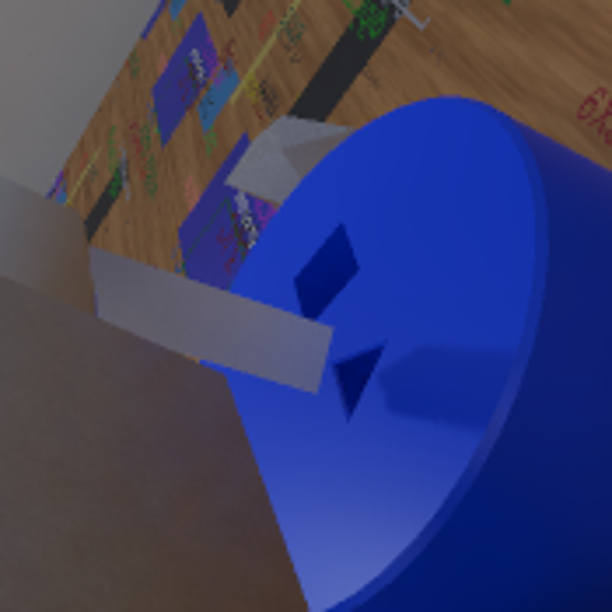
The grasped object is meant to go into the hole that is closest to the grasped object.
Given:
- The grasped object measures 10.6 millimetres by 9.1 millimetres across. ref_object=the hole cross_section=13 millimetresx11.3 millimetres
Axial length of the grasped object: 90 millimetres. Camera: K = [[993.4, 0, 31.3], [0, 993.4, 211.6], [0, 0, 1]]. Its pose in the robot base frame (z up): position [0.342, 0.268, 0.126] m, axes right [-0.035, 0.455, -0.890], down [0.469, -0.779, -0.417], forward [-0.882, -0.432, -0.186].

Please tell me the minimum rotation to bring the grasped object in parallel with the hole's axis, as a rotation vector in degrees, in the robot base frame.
[0, -12, 0]
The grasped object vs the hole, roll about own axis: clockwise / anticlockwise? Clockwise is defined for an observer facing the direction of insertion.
anticlockwise
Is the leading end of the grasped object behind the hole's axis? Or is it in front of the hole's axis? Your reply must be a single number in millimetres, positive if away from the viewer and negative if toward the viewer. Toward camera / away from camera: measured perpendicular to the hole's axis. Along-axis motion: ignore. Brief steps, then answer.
Tip at (312, 358), hole at (354, 374)
Gap along the axis ≈ 8.1 mm
Pushed straight in, it lands at (355, 378)
Its miss has a component of 2.5 px toward the viewer
Scale that way ≈ 3.44 px/mm
Offset = 2.5 / 3.44 = 0.7 mm
Answer: -0.7
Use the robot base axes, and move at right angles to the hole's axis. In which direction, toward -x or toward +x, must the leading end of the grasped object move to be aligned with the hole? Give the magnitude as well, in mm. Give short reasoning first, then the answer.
Move toward the bottom of the picture ≈ -0.5 mm, along [0.45, -0.89, 0.00]
Move away from the viewer ≈ 0.7 mm, along [-0.89, -0.45, 0.00]
x: -0.5 × 0.45 + 0.7 × -0.89 = -0.8 mm
Answer: -x, 0.8 mm
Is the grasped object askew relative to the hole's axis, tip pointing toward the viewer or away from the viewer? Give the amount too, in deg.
away, 11°
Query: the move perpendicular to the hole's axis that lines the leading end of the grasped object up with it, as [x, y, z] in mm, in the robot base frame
[-0.9, 0.1, 0.0]
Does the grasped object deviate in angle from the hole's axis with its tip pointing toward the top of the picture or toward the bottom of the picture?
up
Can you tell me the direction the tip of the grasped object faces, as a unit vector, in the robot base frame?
[-0.21, 0.01, -0.98]
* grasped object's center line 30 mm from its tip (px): (152, 306)
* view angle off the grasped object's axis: 51°
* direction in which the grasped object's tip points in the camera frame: [0.88, 0.30, 0.36]
